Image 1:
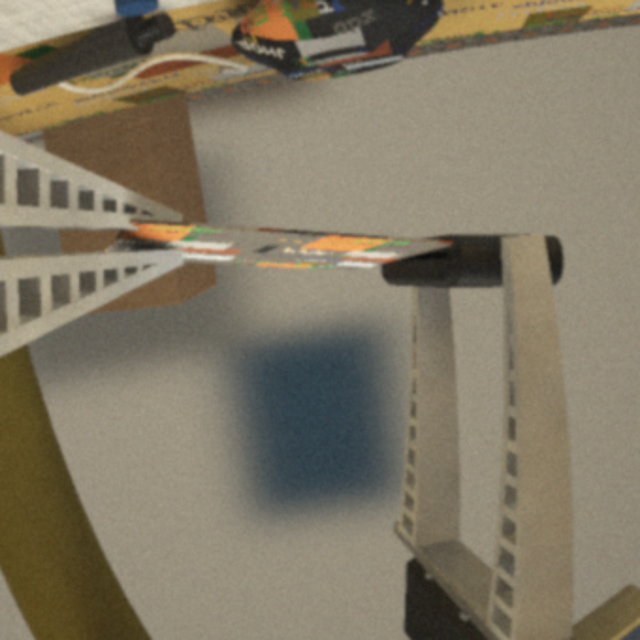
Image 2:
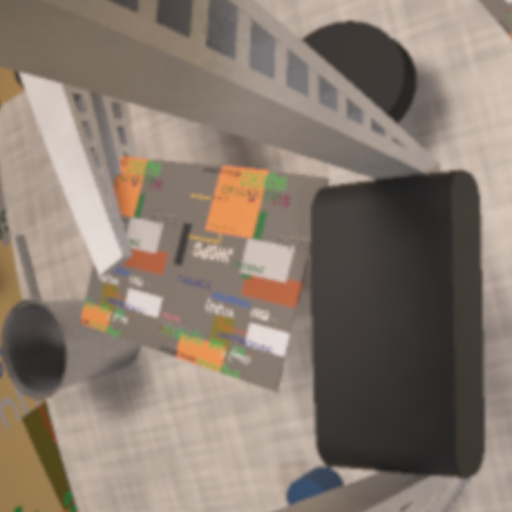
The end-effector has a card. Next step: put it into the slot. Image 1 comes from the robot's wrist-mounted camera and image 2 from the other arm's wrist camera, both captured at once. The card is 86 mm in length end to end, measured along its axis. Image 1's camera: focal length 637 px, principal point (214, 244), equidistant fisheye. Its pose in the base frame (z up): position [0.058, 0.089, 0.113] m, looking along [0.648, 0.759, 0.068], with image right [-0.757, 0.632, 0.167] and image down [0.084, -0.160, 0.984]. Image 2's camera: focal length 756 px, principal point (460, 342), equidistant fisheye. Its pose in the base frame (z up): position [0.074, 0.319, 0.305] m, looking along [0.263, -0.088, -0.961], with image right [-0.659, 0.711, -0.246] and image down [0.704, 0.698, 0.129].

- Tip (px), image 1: (399, 257)
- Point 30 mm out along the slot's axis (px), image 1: (322, 257)
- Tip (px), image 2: (302, 284)
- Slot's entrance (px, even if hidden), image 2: (328, 320)
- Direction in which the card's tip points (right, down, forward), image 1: [0.96, 0.05, 0.28]
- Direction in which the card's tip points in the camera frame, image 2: [0.87, 0.21, -0.44]
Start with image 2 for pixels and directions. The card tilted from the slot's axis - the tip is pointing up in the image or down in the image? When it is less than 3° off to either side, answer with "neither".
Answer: Down
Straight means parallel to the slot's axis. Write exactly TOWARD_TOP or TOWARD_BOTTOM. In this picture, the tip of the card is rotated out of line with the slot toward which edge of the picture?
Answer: TOWARD_BOTTOM
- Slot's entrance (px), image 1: (412, 257)
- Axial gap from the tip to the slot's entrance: 7.7 mm
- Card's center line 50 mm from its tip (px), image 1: (244, 248)
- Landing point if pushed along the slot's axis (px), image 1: (422, 257)
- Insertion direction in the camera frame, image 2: [0.91, -0.01, -0.42]
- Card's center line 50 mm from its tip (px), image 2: (170, 255)
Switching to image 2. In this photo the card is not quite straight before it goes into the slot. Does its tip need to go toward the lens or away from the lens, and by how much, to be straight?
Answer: Away from the lens, 2.9°
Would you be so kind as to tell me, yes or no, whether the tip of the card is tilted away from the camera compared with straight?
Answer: No
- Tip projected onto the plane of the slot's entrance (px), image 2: (327, 283)
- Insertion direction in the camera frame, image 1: [1.00, 0.00, 0.06]
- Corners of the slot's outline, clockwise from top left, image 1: (385, 256), (446, 251), (446, 258), (385, 261)
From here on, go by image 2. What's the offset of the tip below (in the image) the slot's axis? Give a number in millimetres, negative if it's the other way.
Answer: -8.9
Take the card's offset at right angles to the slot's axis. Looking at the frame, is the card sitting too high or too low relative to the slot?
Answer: Too high
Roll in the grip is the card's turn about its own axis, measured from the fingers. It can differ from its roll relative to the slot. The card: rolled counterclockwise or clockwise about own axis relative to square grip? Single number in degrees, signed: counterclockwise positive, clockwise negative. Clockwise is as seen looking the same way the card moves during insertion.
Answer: 9.5
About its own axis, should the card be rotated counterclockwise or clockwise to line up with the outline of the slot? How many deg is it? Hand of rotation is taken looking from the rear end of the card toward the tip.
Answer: Clockwise, 7.1°
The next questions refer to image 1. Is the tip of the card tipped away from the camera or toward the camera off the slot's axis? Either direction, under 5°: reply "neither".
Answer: Away
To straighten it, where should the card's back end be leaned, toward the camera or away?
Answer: It should be leaned away from the camera.
